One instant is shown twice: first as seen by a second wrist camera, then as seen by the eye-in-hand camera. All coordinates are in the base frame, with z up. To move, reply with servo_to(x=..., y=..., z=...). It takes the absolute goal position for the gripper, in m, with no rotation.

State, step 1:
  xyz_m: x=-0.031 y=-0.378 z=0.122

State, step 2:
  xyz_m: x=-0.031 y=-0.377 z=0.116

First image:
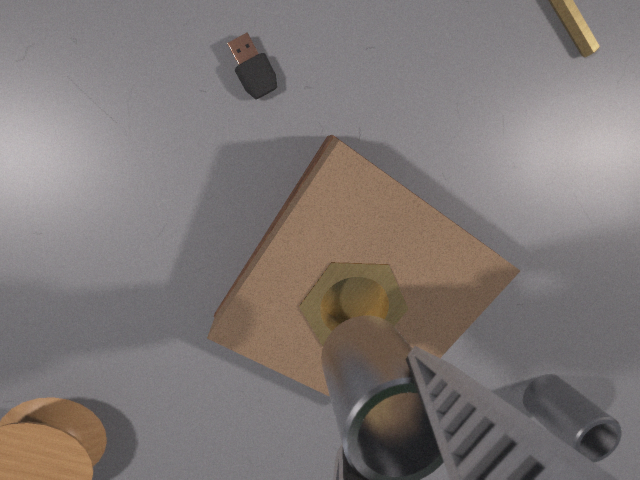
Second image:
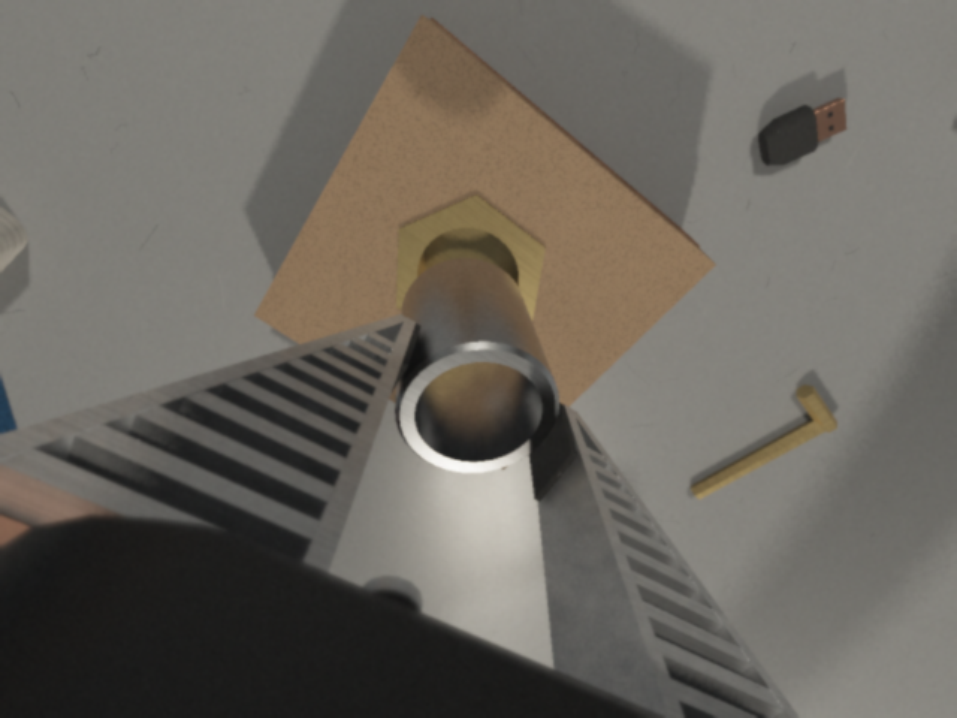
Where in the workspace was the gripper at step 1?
x=-0.031 y=-0.378 z=0.122

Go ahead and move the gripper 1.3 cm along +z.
servo_to(x=-0.031, y=-0.377, z=0.129)
